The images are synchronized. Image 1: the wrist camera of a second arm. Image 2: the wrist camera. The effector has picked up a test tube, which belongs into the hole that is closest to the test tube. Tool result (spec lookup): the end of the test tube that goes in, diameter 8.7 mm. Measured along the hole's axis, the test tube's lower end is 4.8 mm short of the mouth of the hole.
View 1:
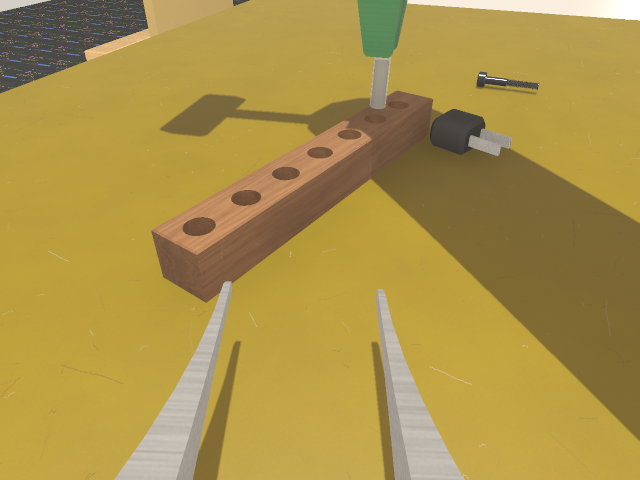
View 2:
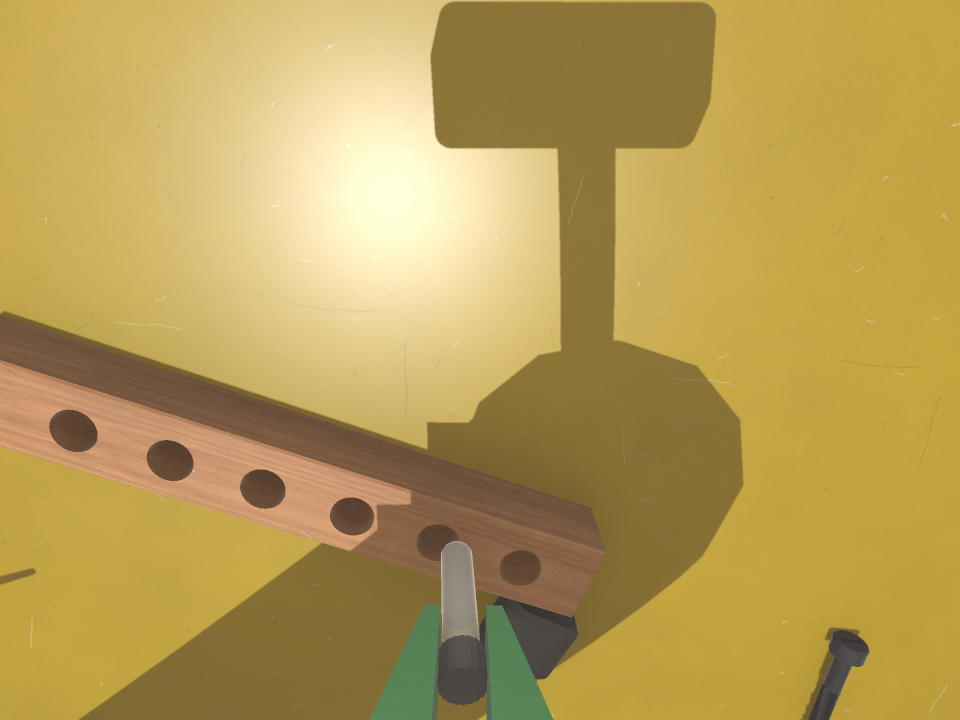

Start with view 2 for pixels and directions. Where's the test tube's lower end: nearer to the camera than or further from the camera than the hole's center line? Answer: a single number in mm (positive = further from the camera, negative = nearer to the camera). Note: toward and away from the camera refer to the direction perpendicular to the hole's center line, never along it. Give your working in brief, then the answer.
View 2: tip at (456,552), hole at (437,542)
View 1: tip at (377,106), hole at (375,118)
Let g be the gap along the axis, d the offset away from view 2's camera, and s the offset to the right in view 2
s ≈ 5.4 mm
In view 2 it looks 2.3 mm out along the axis: 0.59 g + 0.81 d - 0.02 s = 2.3
In view 1 it looks 6.5 mm out along the axis: 0.93 g - 0.08 d + 0.37 s = 6.5
Solving: g = 4.8 mm, d = -0.5 mm
So: -0.5

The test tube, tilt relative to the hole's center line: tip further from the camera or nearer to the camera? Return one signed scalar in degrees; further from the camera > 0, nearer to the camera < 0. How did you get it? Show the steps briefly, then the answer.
If it were straight, the test tube would be seen about 37° from end-on
It's seen about 38° from end-on
Its tail end leans 38 - 37 = 1° further from the camera, so its tip points nearer to the camera
So: -1

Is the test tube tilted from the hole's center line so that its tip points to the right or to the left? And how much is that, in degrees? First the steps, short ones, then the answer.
Tip at (456,552)
30 mm back along its center line: (460,636)
If it were straight, that would be at (453,633)
The difference has a component of 7.2 px to the right
At about 4.3 px/mm, that's 7.2 / 4.3 = 1.7 mm
Its tail end leans asin(1.7 / 30) = 3° that way, so its tip points to the left
So: Left, 3°

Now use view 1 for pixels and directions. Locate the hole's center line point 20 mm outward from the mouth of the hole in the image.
(377,82)

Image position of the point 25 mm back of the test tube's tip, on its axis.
(382,59)

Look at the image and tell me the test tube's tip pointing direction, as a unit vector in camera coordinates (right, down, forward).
[-0.03, 0.83, 0.56]

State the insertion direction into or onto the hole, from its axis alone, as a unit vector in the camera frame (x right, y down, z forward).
[0.00, 0.80, 0.59]

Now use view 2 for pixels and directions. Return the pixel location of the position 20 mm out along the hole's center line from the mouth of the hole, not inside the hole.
(434,590)

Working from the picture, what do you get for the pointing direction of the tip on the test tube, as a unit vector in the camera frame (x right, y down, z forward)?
[-0.07, -0.35, 0.93]

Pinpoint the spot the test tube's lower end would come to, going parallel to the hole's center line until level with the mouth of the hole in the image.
(456,542)

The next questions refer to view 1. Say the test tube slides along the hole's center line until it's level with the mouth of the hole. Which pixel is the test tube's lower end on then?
(376,115)

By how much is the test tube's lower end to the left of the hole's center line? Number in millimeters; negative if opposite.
-0.7
